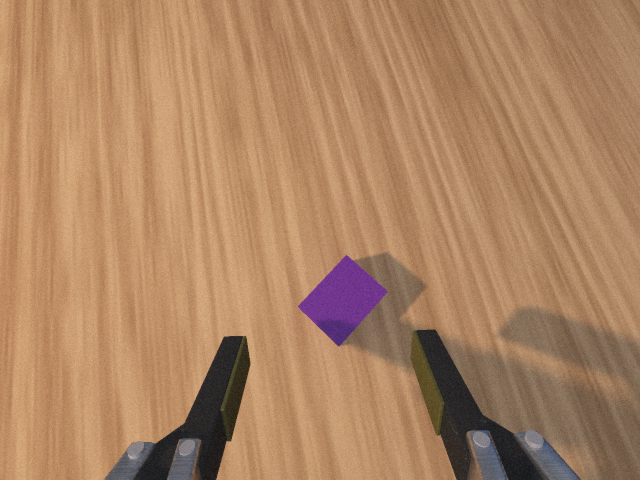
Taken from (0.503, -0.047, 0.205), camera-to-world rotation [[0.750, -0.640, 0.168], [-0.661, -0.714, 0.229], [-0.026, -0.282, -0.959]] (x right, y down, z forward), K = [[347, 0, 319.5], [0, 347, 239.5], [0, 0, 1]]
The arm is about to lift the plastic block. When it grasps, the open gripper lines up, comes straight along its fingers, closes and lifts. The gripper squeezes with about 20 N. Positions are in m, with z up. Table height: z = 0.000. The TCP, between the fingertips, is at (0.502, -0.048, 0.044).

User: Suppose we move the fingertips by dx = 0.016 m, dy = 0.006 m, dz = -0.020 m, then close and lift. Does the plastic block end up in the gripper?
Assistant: No
